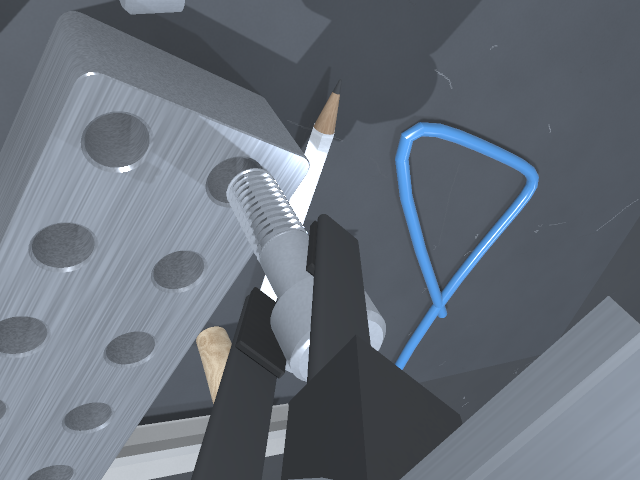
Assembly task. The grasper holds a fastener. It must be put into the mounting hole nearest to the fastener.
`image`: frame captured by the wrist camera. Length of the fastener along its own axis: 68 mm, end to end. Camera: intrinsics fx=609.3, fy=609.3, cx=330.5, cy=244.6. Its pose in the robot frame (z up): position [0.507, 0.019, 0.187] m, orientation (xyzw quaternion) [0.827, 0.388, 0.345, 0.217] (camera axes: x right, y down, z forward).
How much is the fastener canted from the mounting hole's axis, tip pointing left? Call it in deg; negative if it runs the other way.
0
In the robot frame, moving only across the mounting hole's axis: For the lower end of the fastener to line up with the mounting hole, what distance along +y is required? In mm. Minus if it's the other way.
-2.0
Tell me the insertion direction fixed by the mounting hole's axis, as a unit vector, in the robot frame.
[0.00, 0.00, -1.00]
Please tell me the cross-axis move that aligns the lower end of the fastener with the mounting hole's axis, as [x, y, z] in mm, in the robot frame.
[-5.2, -2.0, 0.0]
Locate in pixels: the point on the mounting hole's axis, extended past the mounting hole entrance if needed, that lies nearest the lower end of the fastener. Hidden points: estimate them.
[235, 182]
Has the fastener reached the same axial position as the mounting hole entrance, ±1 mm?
yes
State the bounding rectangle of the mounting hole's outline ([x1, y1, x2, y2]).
[209, 159, 261, 204]
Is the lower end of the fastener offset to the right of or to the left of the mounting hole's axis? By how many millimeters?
right, 3.1 mm
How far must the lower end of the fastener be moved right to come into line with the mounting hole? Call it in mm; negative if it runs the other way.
-3.1
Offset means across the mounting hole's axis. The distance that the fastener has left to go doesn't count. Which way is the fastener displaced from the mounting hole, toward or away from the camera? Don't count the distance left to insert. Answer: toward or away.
away
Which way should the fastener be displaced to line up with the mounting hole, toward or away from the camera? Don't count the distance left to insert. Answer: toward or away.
toward
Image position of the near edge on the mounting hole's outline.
[224, 163]
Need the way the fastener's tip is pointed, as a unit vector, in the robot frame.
[0.00, 0.00, -1.00]
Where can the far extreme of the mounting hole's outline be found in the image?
[245, 200]
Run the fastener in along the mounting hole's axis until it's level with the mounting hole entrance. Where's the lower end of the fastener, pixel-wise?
[250, 188]
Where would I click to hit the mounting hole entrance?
[235, 182]
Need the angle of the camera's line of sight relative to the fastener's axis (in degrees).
40 degrees
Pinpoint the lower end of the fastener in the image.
[250, 188]
